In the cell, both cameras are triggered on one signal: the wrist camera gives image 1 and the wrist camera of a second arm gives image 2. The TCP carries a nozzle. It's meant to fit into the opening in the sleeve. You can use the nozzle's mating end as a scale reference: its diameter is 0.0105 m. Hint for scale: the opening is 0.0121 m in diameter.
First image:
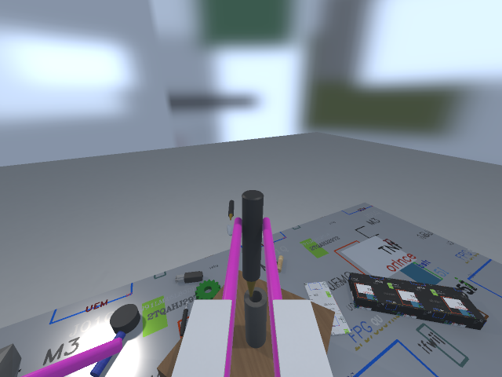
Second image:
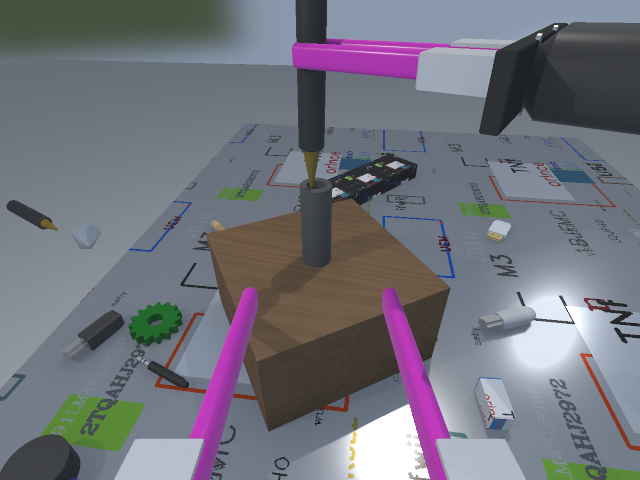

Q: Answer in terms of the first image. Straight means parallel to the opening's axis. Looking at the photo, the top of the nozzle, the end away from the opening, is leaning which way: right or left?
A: right
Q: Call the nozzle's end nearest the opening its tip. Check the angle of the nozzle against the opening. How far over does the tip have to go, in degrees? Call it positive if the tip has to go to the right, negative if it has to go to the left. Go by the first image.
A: +1.6°
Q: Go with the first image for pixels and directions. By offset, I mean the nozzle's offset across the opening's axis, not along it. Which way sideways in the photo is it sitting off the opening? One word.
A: left
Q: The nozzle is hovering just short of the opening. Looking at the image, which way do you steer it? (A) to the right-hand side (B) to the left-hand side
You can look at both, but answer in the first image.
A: A
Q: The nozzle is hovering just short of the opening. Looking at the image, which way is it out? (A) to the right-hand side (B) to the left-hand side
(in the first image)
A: B
